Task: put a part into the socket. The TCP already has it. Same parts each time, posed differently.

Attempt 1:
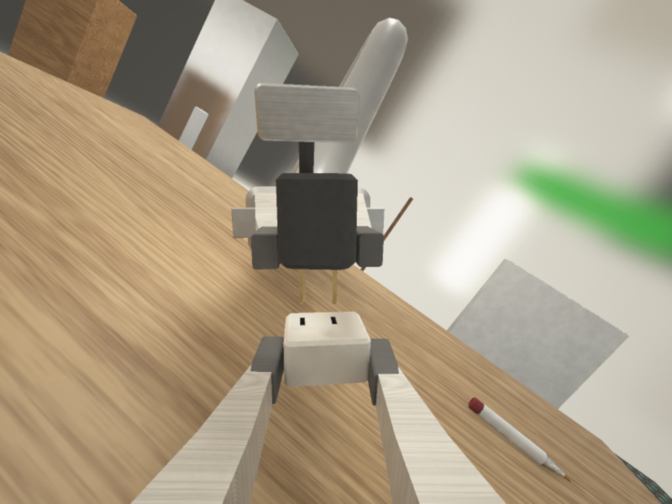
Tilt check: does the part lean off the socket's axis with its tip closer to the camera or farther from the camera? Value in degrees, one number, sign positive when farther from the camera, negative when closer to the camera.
-0.6
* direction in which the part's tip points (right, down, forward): [-0.01, 0.98, 0.22]
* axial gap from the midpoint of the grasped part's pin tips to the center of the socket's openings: 9.3 mm

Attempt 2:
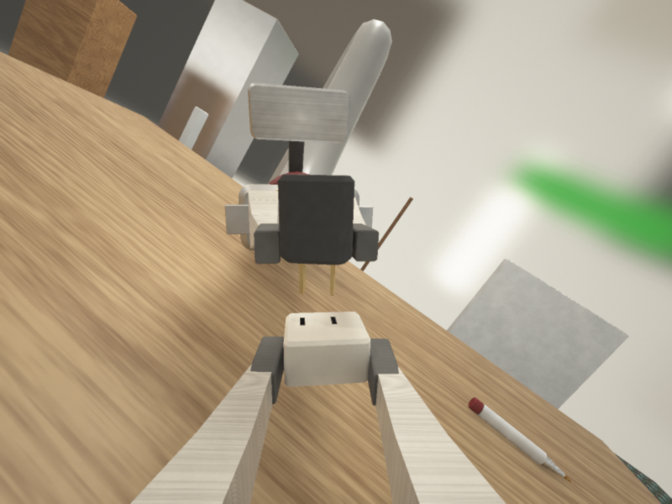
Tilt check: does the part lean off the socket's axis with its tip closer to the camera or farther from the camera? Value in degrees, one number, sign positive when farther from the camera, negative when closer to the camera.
2.9
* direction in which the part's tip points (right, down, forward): [-0.02, 0.96, 0.28]
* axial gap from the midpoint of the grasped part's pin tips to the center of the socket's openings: 9.5 mm

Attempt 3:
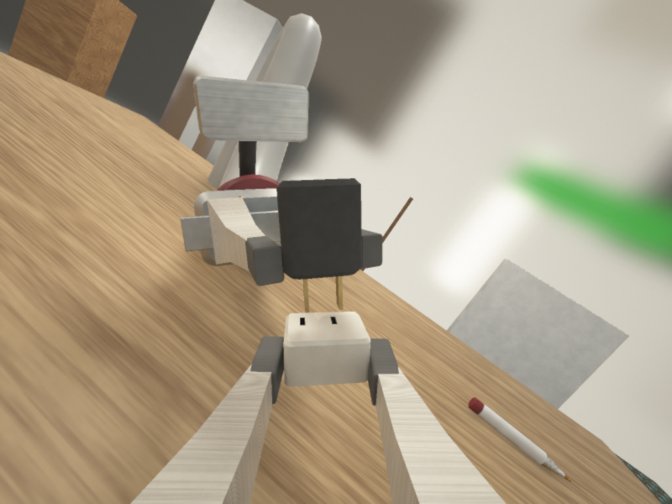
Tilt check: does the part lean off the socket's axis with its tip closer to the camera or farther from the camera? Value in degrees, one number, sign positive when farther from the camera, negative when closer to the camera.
0.5
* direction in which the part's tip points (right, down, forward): [0.04, 0.97, 0.24]
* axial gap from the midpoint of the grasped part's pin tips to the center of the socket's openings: 7.5 mm

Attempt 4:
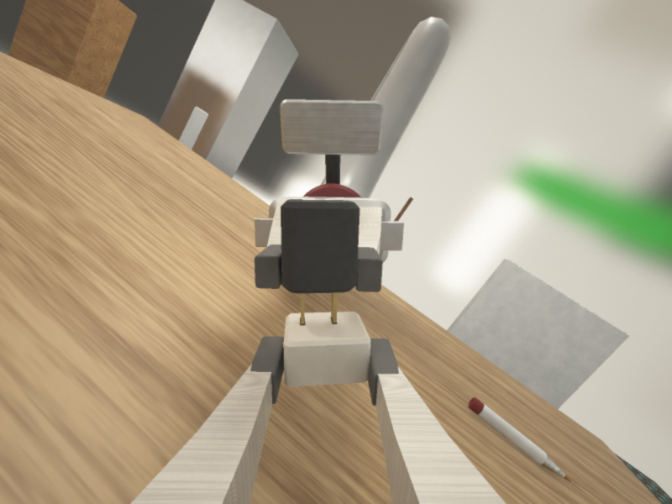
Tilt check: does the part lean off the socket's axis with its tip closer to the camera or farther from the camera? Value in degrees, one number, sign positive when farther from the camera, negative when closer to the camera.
0.0
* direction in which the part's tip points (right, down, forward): [-0.02, 0.97, 0.23]
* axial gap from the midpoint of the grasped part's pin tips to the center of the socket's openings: 0.2 mm

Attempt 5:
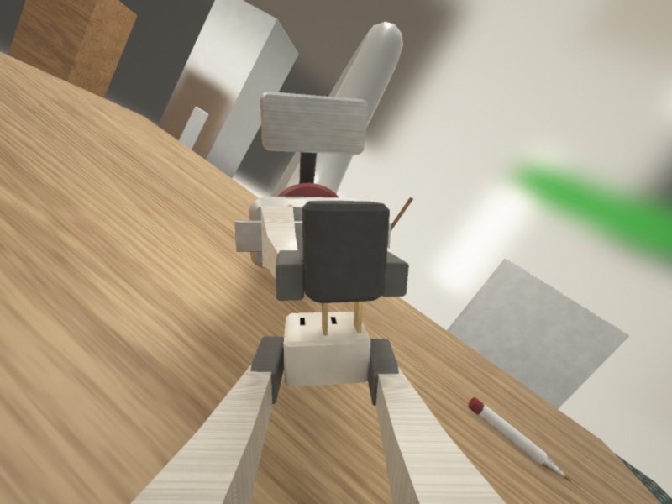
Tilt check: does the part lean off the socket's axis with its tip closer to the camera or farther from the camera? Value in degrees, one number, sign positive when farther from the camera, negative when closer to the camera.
0.1
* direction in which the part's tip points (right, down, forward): [-0.02, 0.97, 0.23]
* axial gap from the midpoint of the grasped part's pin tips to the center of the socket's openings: 0.2 mm

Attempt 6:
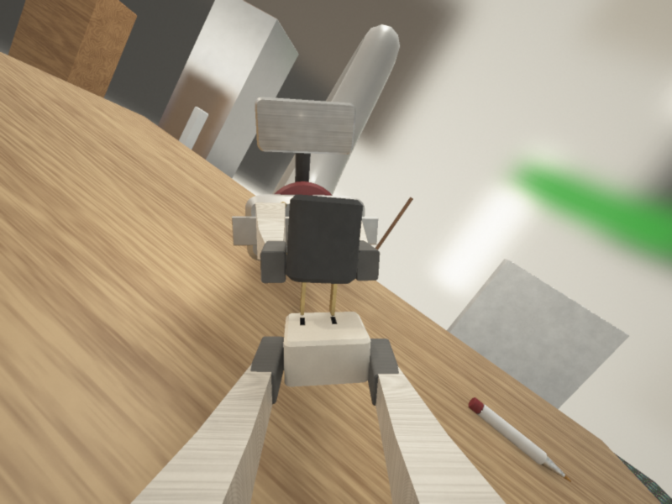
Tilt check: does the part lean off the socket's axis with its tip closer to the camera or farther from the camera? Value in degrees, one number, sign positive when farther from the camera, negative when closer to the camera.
-4.4
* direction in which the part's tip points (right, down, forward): [-0.08, 0.99, 0.15]
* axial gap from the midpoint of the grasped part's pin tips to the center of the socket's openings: 1.2 mm

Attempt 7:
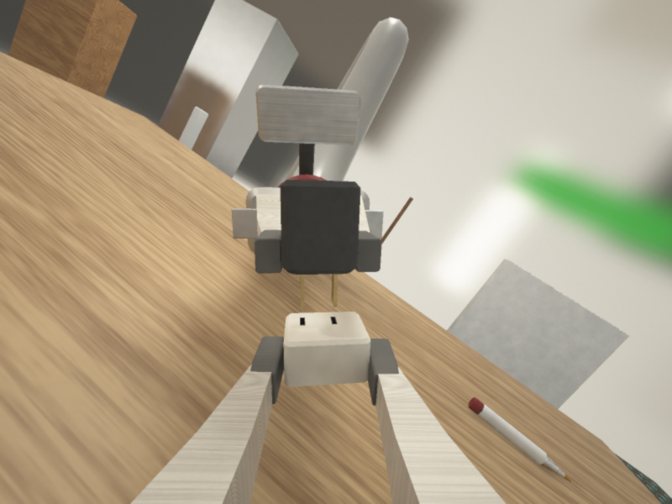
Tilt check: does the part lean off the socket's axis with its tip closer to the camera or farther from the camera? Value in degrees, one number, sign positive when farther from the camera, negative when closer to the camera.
0.0
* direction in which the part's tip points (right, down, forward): [-0.02, 0.97, 0.23]
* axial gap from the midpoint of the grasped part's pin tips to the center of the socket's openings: 7.2 mm

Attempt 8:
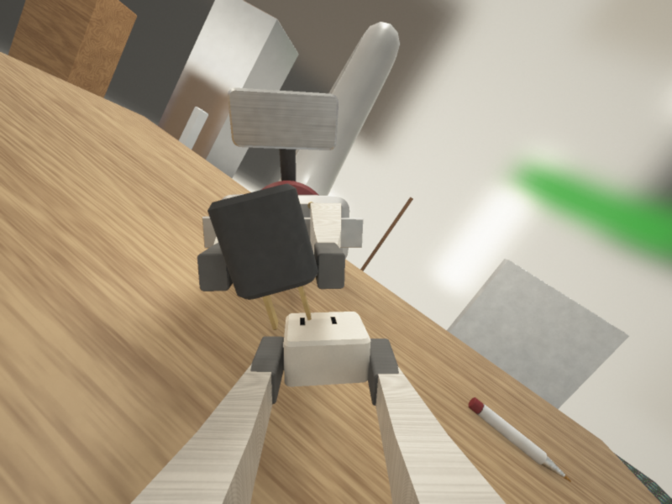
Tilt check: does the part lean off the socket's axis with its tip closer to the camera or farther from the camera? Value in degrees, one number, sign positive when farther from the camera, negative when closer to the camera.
-0.1
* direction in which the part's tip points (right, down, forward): [0.24, 0.94, 0.24]
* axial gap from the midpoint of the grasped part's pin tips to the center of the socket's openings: 4.4 mm
